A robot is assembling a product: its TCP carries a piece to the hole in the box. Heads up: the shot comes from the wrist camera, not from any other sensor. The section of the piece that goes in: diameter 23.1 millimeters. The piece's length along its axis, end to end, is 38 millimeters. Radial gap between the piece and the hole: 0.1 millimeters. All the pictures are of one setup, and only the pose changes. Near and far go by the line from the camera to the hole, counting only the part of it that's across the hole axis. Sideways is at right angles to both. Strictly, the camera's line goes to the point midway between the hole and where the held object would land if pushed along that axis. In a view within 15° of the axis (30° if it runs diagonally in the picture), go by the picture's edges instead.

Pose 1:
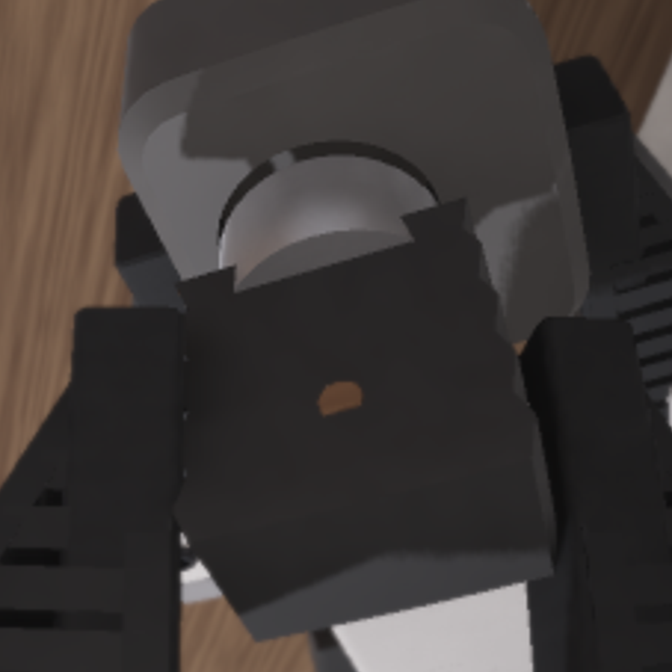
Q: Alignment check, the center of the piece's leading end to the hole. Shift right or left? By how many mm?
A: 0.0 mm
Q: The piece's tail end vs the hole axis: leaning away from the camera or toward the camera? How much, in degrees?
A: 0 degrees
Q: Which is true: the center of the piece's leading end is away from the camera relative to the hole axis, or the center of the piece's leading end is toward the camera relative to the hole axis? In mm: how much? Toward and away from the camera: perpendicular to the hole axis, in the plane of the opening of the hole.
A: Toward, 0.1 mm
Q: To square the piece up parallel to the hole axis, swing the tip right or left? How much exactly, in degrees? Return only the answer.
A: 0 degrees
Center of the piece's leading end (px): (333, 245)

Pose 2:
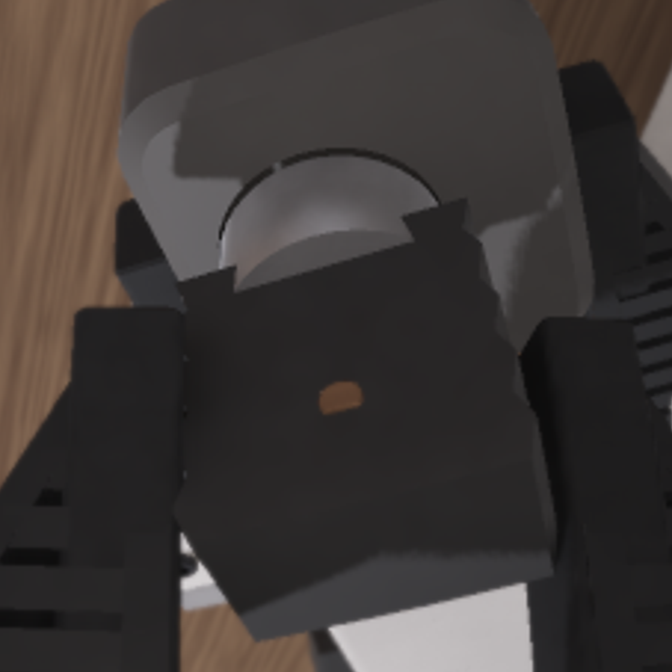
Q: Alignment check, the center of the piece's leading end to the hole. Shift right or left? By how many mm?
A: 0.0 mm
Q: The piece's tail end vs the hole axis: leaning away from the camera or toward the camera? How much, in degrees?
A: 0 degrees
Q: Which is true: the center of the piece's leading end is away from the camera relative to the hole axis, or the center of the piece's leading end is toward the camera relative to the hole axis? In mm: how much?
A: 0.0 mm
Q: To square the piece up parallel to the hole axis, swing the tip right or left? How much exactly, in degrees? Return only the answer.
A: 0 degrees
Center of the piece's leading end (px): (333, 245)

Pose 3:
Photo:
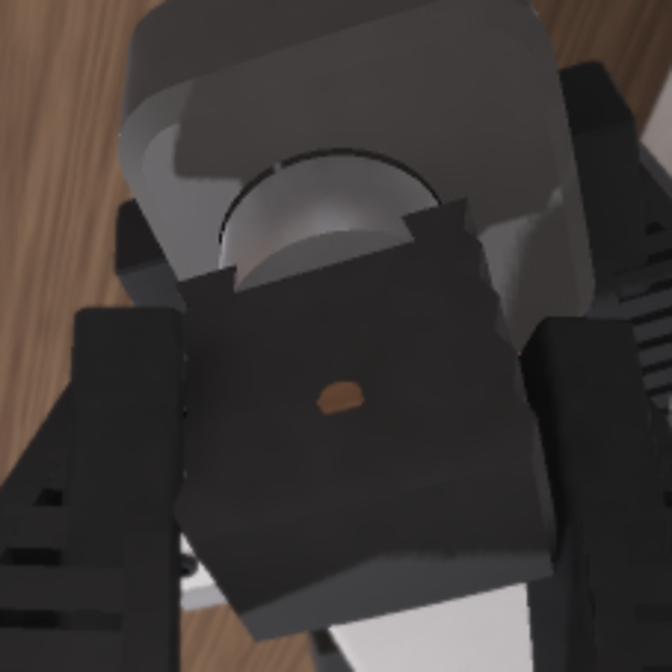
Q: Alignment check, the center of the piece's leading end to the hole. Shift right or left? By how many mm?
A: 0.0 mm
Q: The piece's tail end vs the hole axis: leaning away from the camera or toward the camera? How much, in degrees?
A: 0 degrees
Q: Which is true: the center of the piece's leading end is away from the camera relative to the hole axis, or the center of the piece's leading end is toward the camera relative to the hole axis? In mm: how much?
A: 0.0 mm
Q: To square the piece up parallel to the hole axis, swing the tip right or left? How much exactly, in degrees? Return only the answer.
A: 0 degrees
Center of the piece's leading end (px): (334, 245)

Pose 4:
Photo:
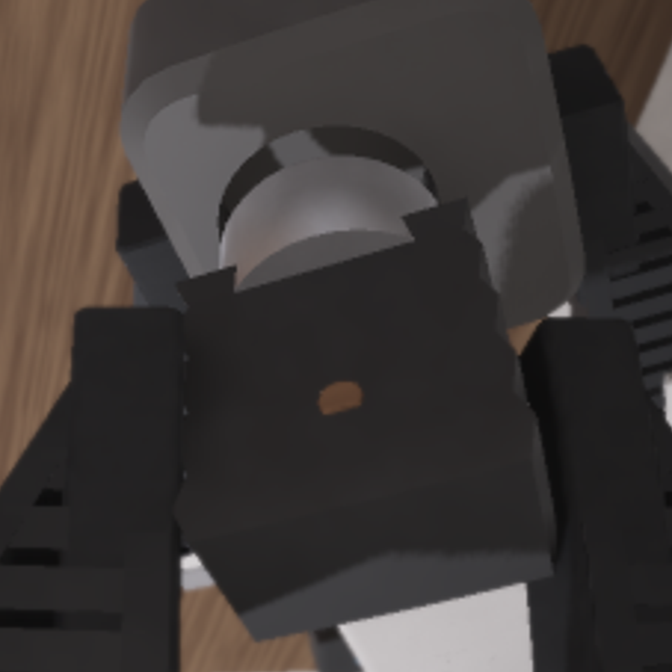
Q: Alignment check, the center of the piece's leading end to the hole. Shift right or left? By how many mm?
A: 0.0 mm
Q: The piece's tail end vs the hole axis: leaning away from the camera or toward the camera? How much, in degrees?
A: 0 degrees
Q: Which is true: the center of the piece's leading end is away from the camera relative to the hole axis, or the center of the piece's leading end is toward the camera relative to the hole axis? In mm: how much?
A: 0.0 mm
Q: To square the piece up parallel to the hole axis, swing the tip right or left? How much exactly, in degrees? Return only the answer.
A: 0 degrees
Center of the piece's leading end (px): (334, 245)

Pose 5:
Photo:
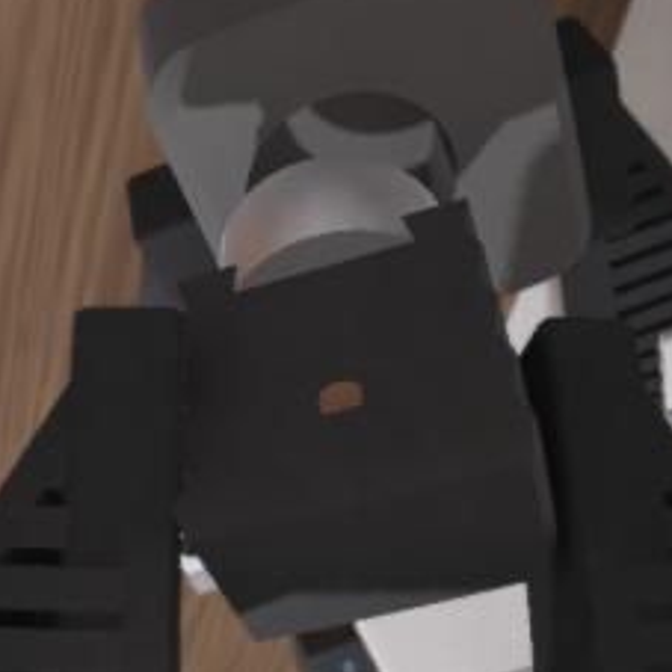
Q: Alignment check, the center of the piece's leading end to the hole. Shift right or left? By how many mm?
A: Right, 4.0 mm
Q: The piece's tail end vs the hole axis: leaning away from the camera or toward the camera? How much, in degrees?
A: 0 degrees
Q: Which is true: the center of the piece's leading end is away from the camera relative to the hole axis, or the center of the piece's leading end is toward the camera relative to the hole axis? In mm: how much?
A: 0.0 mm
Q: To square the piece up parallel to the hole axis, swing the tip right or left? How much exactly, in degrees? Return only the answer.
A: Left, 6 degrees
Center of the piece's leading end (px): (334, 245)

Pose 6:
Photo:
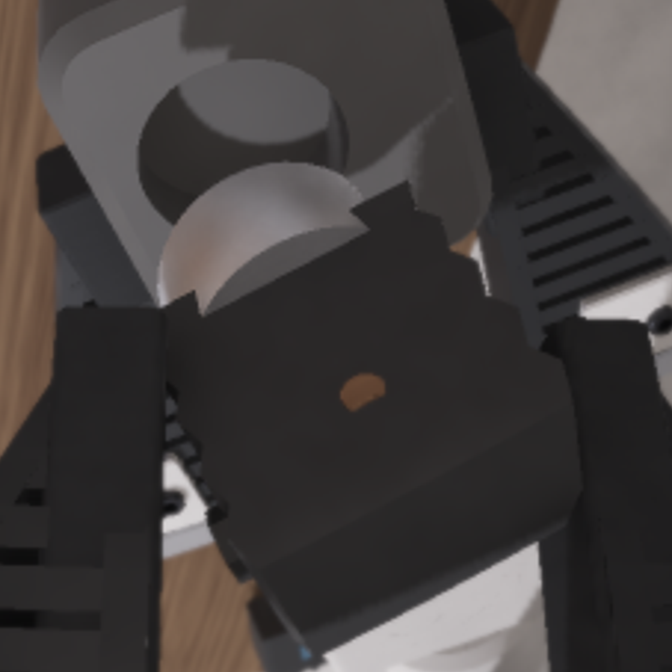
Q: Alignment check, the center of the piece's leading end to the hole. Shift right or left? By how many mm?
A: Right, 1.1 mm
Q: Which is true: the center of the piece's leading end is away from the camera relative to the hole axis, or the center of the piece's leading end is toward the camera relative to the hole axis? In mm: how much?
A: Away, 3.7 mm
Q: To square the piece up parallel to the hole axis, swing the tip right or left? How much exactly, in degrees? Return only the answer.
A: Right, 10 degrees
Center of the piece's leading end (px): (264, 257)

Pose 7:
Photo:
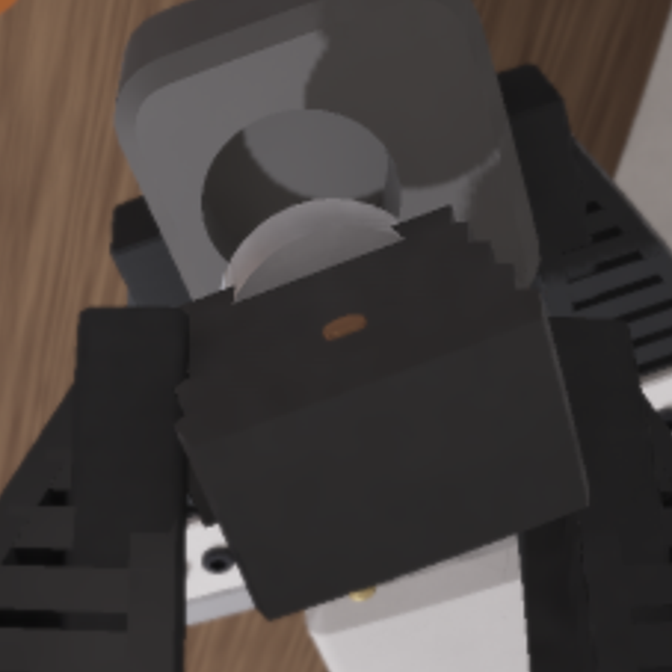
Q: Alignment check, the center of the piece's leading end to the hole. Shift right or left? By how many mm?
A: Left, 0.4 mm
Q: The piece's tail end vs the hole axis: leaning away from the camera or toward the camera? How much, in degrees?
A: Toward, 12 degrees
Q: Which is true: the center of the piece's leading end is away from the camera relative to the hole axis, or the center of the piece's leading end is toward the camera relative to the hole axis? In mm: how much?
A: Away, 3.6 mm
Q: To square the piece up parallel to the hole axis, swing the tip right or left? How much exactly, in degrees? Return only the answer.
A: Right, 4 degrees
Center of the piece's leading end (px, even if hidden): (328, 305)

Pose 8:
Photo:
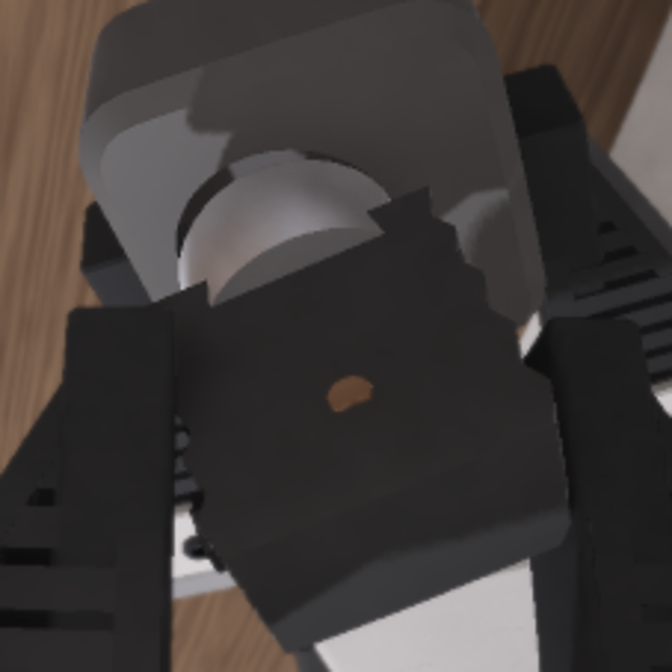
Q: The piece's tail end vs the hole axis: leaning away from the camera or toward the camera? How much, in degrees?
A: Toward, 1 degree
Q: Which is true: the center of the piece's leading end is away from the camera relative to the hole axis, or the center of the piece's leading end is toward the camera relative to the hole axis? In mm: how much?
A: Toward, 1.9 mm
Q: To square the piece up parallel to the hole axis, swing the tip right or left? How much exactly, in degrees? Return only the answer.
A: Right, 11 degrees
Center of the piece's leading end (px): (289, 252)
